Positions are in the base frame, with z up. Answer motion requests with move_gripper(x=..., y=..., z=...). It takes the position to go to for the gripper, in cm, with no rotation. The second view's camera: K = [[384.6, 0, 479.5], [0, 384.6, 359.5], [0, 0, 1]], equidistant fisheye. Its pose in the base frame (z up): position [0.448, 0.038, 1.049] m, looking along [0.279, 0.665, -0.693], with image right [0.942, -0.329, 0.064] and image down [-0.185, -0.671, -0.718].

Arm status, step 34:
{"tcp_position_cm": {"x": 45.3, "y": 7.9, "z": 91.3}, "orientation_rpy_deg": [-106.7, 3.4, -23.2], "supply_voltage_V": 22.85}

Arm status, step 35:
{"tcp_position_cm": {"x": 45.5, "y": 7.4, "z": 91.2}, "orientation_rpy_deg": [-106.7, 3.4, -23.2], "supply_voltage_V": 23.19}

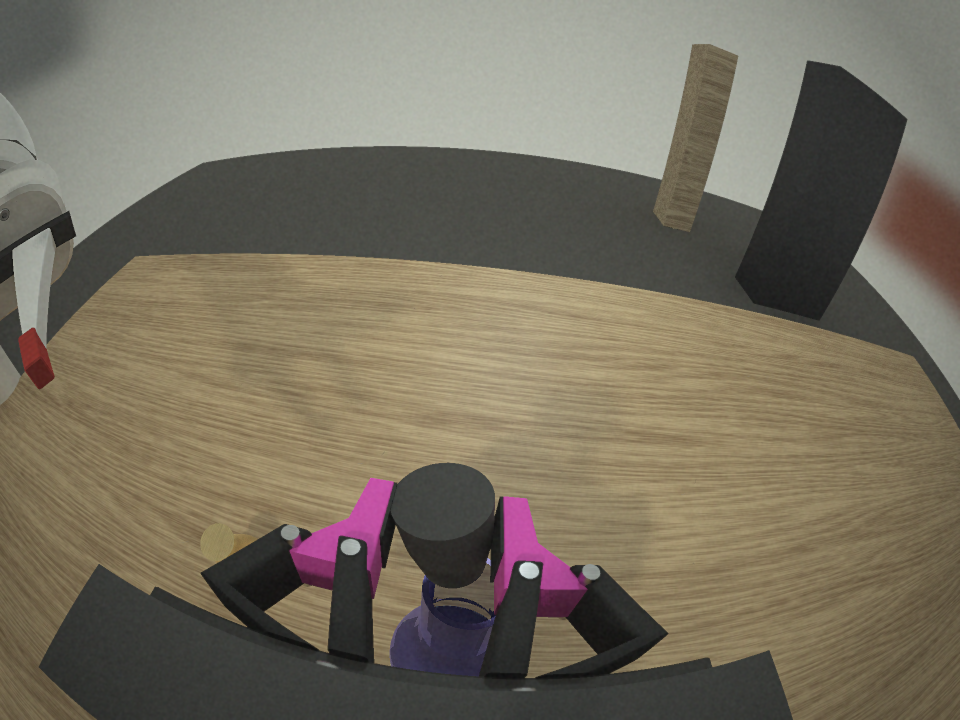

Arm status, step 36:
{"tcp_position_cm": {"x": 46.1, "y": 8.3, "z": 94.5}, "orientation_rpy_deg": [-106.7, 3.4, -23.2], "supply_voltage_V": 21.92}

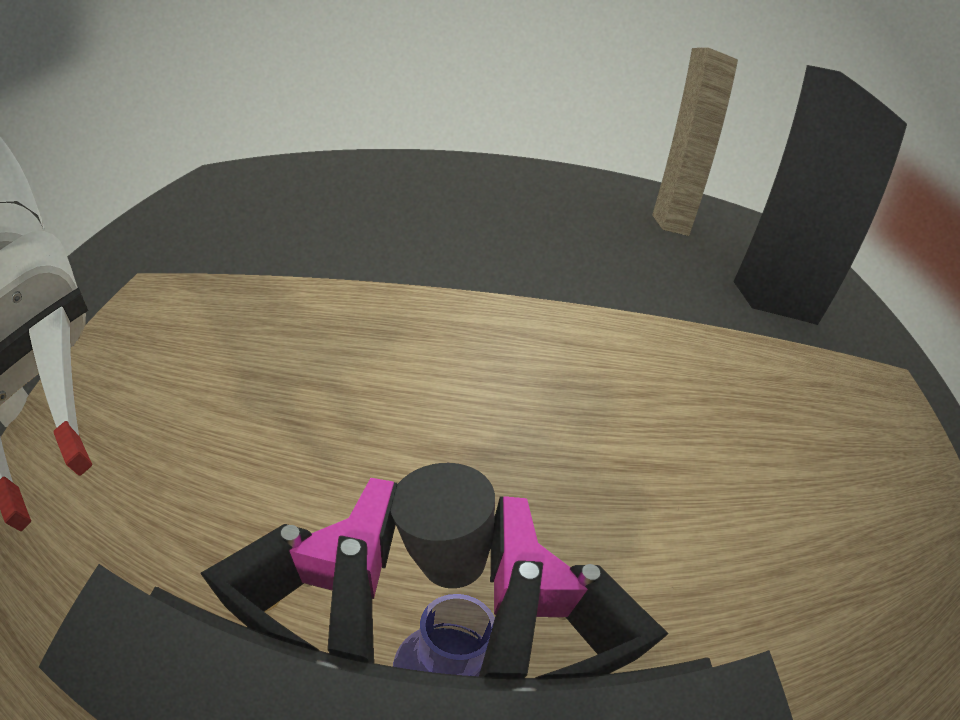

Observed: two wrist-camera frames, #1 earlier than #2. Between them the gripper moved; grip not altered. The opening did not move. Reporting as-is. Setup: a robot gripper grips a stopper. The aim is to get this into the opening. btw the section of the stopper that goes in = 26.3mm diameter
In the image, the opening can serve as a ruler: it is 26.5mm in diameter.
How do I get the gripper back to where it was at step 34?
move_gripper(x=45.3, y=7.9, z=91.3)

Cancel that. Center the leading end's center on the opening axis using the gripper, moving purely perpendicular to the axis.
move_gripper(x=46.5, y=7.7, z=94.6)
